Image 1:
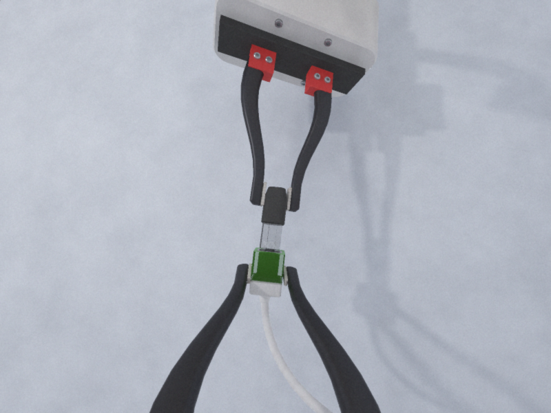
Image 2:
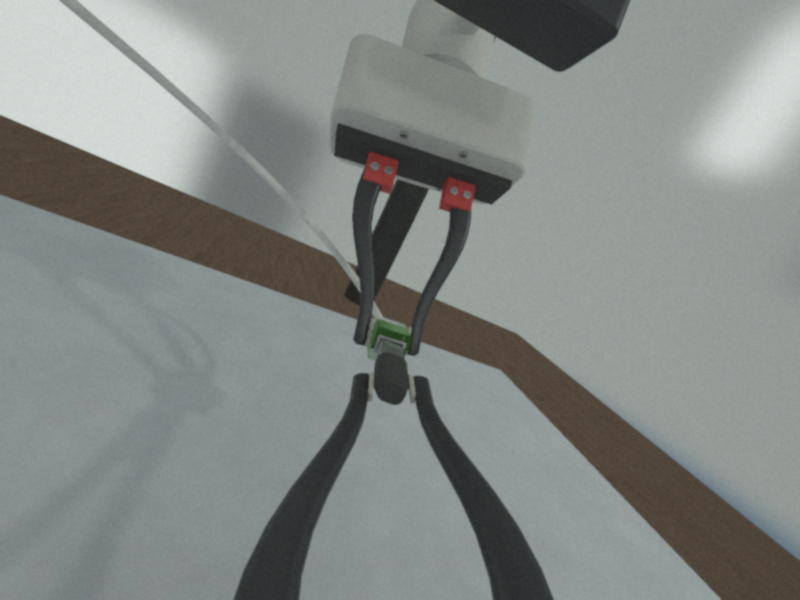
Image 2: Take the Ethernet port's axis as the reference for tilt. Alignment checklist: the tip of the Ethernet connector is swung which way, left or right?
right
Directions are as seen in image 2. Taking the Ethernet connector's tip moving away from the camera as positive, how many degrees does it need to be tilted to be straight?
8.2°
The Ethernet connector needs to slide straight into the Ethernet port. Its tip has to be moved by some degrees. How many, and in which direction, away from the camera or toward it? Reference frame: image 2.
8.2 degrees, away from the camera.
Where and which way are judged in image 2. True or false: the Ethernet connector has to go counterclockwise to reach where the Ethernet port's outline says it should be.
True.
